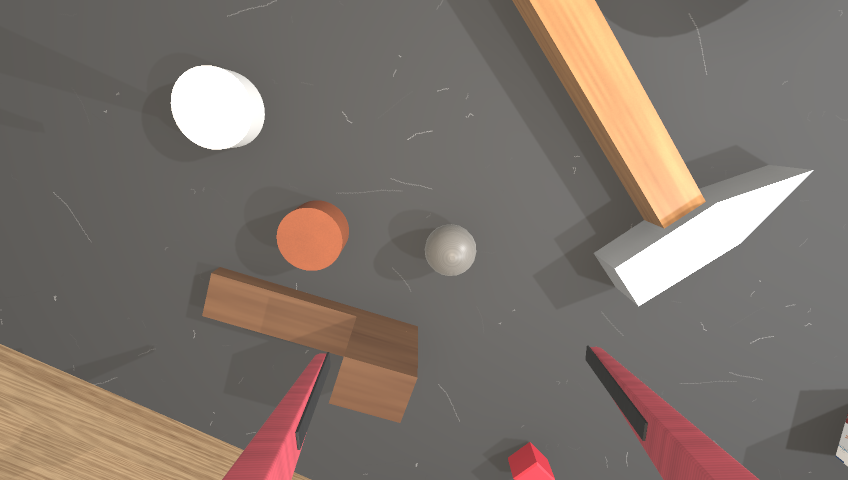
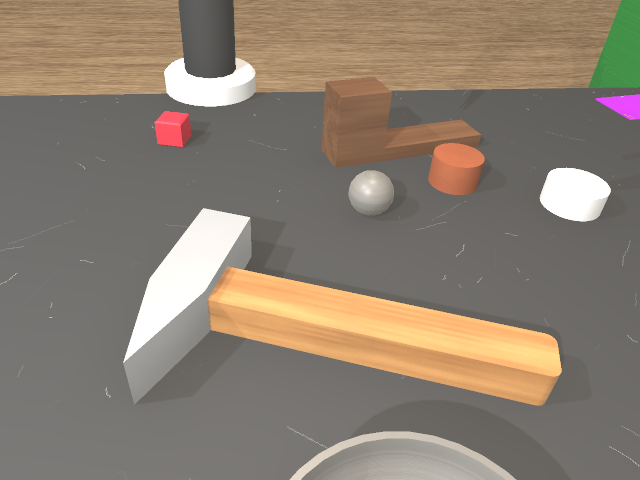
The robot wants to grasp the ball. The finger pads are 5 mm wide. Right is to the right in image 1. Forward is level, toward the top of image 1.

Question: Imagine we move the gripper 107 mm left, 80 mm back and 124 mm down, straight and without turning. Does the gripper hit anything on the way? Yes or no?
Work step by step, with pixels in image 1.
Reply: Path of the gripper's tip: (458, 355) to (268, 363)
Height above the table: 153 mm to 29 mm
After 136 mm, a finger hits the stepped wooden block at (363, 362).
Answer: Yes

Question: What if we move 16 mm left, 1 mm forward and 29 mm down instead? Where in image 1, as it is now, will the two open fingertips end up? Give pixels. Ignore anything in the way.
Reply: (300, 312) and (509, 307)

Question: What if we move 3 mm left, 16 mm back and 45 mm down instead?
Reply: (347, 332) and (530, 328)

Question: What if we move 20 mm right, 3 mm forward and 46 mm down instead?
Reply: (403, 289) and (591, 284)
